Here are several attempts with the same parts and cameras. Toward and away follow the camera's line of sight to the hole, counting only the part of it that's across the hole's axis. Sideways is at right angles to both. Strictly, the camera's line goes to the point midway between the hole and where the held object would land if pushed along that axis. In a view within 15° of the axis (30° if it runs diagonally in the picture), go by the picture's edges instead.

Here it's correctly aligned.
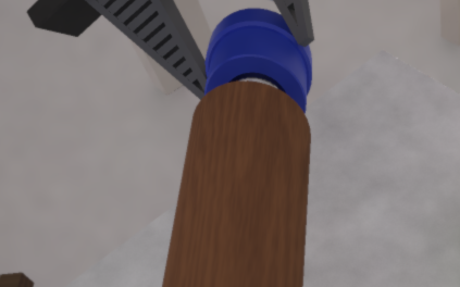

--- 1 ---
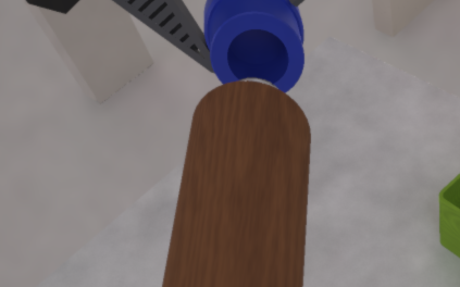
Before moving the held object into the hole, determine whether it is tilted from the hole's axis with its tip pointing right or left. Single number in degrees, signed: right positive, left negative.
7

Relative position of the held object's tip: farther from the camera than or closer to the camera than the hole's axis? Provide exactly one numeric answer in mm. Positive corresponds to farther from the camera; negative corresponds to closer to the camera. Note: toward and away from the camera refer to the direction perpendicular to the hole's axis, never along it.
2

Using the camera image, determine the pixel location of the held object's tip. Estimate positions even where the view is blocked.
(255, 104)

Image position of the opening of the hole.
(258, 59)

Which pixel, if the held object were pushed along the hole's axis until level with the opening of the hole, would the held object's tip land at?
(251, 66)

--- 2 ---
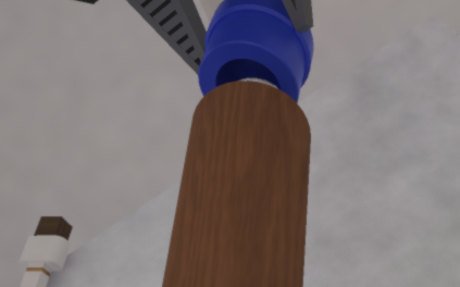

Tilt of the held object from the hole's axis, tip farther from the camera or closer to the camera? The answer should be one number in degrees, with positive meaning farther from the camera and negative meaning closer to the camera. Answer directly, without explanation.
6

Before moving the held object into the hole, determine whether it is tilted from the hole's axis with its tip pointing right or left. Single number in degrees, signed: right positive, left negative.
-5

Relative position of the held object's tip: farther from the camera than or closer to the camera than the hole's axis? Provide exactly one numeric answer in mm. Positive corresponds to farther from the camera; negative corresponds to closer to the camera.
1

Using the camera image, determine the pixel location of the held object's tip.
(255, 104)

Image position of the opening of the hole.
(248, 88)

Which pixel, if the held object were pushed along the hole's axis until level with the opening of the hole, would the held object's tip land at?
(258, 95)

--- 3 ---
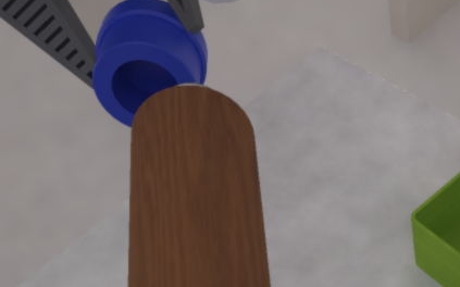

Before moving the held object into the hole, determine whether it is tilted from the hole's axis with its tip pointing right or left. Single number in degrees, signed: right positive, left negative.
-4

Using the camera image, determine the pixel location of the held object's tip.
(193, 110)

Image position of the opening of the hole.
(146, 90)

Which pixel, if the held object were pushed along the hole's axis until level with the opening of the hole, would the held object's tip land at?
(195, 91)

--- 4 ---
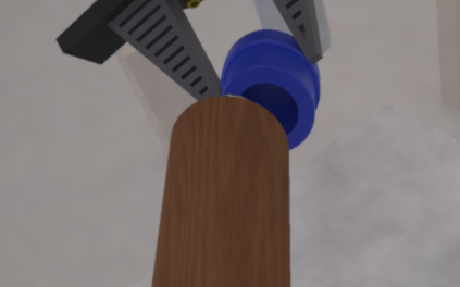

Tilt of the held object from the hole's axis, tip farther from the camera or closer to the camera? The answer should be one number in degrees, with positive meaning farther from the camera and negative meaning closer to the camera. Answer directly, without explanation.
-2

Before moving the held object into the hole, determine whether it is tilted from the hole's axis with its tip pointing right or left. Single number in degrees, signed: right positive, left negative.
-5

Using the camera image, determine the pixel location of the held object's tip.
(232, 121)

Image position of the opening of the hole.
(267, 112)

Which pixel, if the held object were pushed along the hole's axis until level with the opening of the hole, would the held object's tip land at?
(236, 106)

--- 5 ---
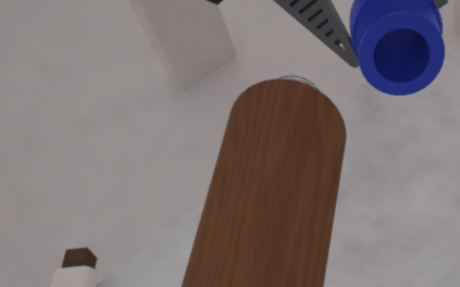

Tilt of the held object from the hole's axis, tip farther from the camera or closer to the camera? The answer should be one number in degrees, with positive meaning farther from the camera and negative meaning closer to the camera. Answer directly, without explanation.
0

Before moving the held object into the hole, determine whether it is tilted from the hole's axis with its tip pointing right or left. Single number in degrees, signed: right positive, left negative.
6

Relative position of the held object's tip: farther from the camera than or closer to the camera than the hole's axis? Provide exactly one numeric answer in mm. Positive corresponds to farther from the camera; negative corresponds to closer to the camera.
-3

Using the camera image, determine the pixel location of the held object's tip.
(294, 102)

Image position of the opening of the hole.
(401, 56)

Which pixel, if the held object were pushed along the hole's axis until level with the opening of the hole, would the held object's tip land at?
(296, 53)
